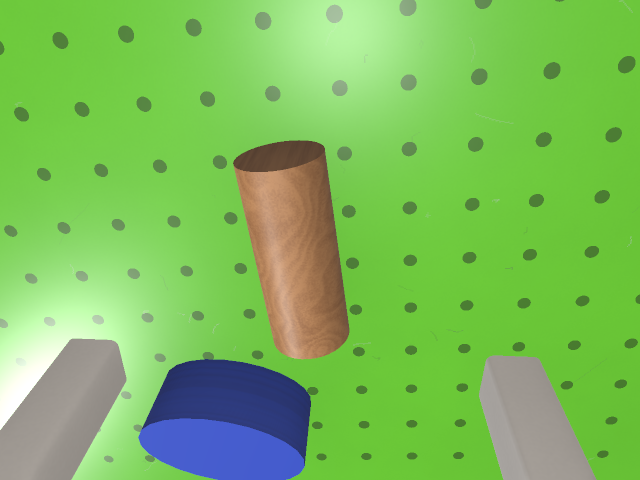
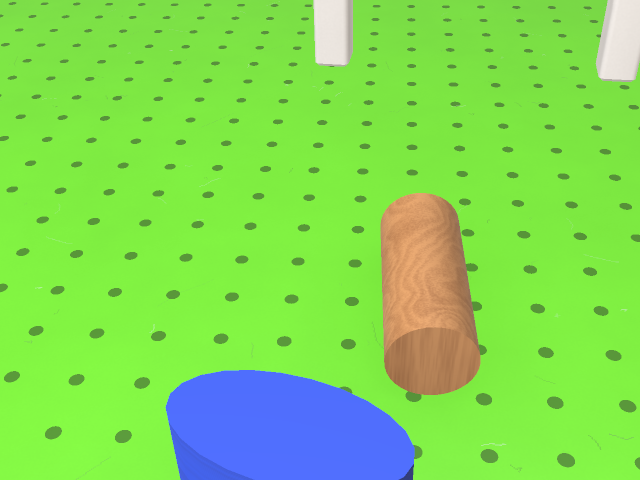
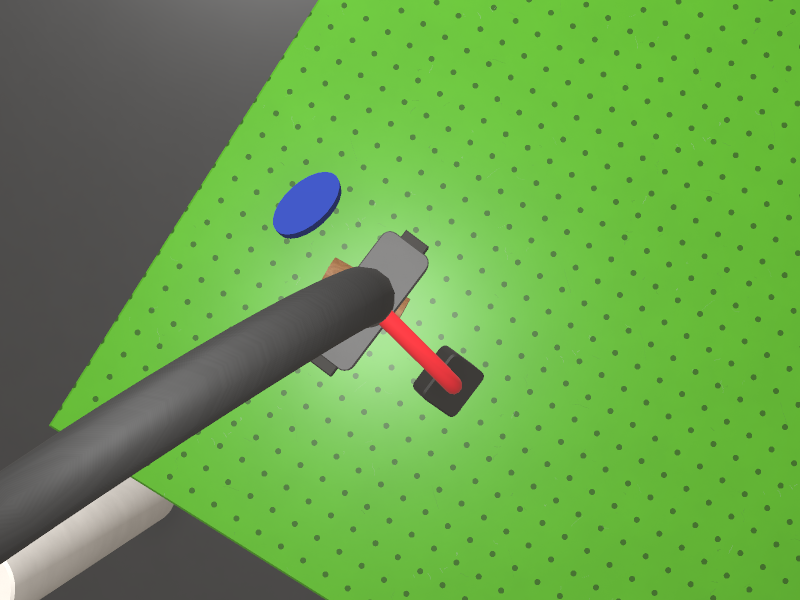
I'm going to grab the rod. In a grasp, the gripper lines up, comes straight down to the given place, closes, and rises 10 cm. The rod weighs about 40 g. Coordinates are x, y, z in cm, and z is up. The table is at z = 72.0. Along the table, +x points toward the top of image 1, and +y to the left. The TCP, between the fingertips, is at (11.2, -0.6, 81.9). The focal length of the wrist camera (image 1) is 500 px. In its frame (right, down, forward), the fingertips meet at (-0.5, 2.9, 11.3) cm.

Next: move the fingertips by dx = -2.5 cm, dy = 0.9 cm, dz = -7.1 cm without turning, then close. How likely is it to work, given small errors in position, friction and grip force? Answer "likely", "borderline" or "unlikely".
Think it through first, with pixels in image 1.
Open fingertips: (190, 281) and (404, 289)
Their height above the table: 2.8 cm
Way in: clear.
The fingers overlap it by 0.5 cm from their tips.
They meet a corner or a slope.
That's too steep for friction to hold.
Answer: unlikely
